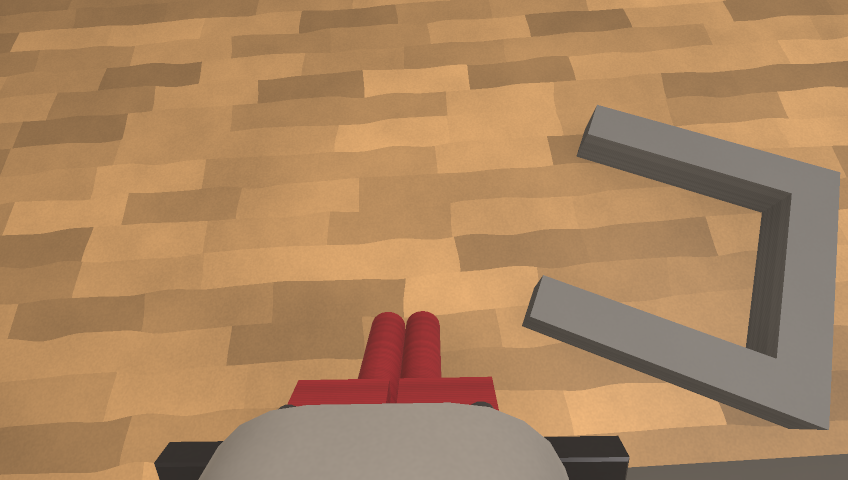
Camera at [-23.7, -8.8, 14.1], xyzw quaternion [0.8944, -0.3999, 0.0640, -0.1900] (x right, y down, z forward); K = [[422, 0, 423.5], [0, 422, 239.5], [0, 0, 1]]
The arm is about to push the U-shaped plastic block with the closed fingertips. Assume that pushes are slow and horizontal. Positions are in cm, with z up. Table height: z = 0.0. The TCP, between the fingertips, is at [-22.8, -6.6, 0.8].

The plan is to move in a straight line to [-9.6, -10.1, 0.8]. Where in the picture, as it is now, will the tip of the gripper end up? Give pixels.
[718, 139]

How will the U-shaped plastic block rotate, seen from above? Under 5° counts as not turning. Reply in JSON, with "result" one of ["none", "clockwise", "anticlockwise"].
{"result": "clockwise"}
